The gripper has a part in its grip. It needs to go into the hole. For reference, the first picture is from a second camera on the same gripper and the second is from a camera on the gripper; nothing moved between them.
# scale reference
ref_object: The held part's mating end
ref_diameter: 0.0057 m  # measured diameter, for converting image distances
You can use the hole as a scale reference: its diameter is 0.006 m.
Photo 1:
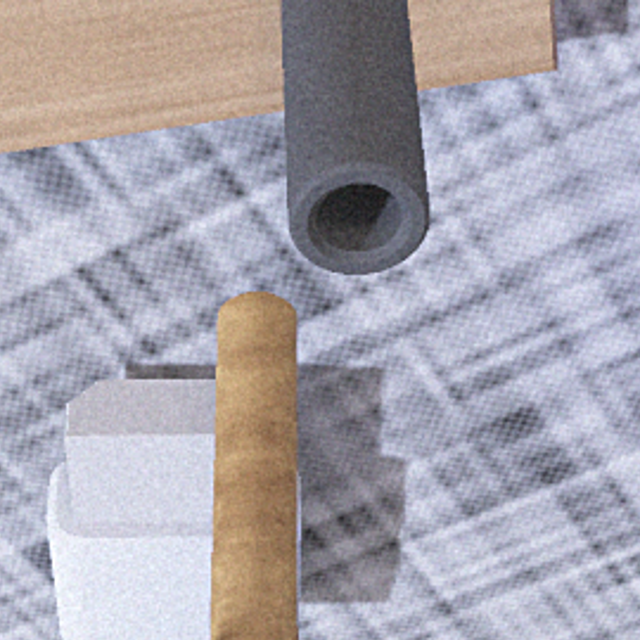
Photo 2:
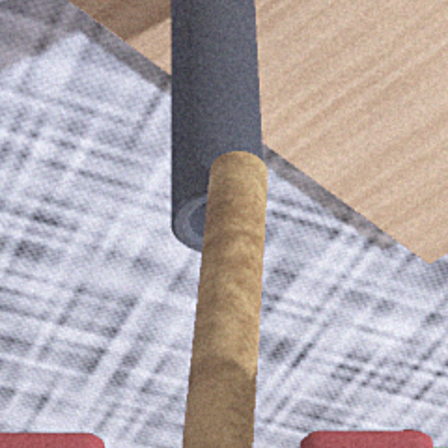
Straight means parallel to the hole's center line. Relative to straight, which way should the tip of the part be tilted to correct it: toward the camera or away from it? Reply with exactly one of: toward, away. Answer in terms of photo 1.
away
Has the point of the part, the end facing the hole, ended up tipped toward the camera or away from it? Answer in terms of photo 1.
Toward the camera
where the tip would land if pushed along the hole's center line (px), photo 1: (257, 297)
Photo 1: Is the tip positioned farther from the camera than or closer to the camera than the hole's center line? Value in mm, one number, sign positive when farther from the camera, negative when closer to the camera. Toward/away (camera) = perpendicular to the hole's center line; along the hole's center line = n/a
6
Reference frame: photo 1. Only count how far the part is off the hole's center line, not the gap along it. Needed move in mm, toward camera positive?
6 mm
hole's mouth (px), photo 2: (218, 225)
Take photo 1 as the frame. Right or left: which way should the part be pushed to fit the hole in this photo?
It should be pushed to the right.
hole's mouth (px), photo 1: (359, 223)
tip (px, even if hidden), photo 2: (239, 170)
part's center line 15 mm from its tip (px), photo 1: (255, 485)
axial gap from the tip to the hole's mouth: 1 mm
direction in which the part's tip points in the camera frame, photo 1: [0.01, -0.85, 0.53]
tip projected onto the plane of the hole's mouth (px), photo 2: (239, 160)
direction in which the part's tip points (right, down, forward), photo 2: [0.07, -0.65, 0.76]
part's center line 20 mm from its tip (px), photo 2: (228, 308)
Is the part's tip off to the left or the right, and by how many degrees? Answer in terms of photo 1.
The right, 1.7°
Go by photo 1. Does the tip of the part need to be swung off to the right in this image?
No.
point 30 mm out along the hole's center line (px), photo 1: (382, 549)
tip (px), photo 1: (257, 310)
